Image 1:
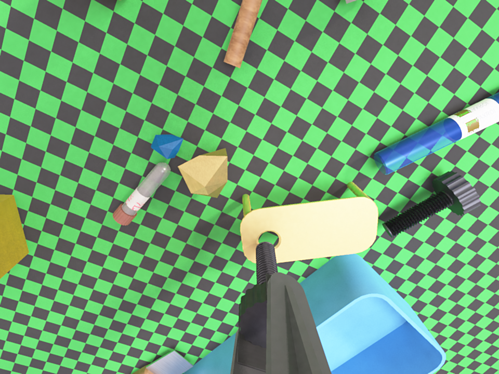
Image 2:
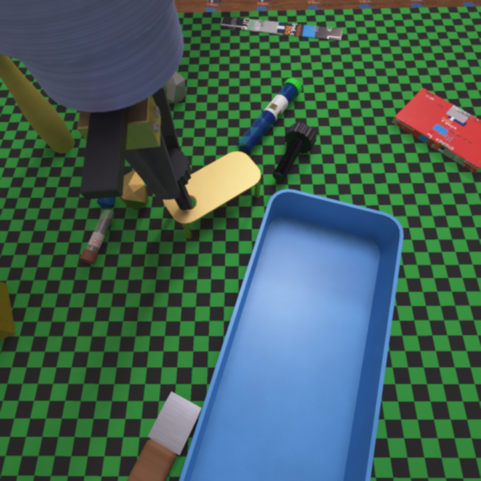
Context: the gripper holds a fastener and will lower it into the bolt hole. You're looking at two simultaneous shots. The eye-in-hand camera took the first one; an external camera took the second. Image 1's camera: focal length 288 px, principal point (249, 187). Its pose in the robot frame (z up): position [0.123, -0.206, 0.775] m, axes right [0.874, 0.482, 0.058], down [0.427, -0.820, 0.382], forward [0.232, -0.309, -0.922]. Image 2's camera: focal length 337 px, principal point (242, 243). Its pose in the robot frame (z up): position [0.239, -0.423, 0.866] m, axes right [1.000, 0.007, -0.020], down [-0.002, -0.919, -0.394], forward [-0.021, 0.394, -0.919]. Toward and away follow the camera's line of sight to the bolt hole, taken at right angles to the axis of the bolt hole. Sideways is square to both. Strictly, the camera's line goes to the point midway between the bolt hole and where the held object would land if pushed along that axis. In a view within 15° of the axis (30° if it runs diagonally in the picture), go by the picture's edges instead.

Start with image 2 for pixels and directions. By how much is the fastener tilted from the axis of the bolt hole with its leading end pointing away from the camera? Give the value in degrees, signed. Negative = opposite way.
1

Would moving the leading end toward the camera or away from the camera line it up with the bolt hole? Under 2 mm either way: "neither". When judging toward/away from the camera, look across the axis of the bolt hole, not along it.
Away

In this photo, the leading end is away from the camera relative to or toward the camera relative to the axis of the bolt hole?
Toward
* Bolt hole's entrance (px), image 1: (268, 240)
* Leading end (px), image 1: (265, 249)
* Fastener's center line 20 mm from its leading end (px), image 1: (267, 271)
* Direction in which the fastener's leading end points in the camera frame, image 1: [0.00, -0.40, 0.92]
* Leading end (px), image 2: (185, 204)
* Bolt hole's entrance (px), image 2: (187, 202)
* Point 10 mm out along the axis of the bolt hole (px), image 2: (185, 196)
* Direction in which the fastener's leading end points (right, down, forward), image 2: [0.06, 0.35, 0.93]
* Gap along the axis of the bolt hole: 4.3 mm
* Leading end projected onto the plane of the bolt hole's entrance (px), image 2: (186, 206)
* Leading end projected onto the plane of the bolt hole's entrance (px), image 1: (264, 245)

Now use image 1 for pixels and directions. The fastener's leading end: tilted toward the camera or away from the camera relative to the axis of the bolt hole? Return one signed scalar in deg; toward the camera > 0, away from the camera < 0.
0
